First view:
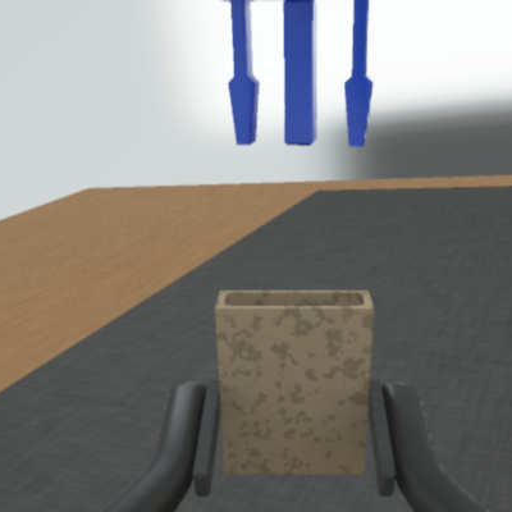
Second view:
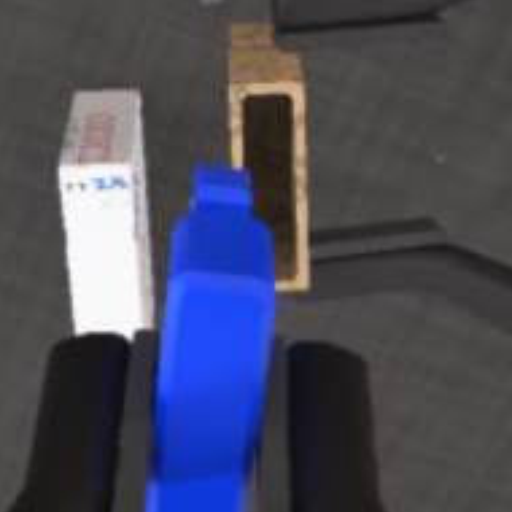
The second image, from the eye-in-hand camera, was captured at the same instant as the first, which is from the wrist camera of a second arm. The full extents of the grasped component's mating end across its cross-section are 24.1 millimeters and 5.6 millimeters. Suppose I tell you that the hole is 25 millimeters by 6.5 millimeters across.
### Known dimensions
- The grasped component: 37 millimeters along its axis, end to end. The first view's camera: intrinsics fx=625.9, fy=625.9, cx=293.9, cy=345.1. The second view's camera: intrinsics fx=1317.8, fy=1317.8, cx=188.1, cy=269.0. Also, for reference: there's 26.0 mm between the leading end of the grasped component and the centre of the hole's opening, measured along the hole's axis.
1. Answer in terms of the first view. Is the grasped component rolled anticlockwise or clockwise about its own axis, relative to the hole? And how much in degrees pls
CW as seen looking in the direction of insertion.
clockwise, 9°
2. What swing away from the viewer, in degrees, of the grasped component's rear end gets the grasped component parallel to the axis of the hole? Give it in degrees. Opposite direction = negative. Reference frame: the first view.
0
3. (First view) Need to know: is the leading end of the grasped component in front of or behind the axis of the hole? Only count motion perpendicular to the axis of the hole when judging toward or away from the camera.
behind
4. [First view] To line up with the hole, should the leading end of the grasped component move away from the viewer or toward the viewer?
toward
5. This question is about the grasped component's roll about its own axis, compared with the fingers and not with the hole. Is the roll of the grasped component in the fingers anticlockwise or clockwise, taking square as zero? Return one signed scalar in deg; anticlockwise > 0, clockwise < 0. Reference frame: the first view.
-4
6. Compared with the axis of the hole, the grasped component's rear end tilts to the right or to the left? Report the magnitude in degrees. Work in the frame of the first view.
0°
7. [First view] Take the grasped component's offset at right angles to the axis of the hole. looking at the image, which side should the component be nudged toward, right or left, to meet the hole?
left
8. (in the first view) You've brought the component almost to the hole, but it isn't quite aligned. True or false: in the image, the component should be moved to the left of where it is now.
True
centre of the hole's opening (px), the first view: (294, 298)
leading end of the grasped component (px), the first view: (301, 143)
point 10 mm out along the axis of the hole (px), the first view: (294, 244)
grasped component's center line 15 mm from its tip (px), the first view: (300, 47)
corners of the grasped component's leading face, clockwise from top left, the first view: (235, 145), (243, 140), (365, 142), (363, 146)
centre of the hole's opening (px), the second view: (270, 190)
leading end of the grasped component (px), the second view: (212, 262)
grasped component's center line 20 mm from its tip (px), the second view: (208, 344)
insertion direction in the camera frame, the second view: [0.03, -0.38, 0.92]
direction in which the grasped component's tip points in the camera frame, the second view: [0.03, -0.39, 0.92]
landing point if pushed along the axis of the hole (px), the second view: (215, 184)
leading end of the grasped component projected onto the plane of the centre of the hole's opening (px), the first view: (300, 286)
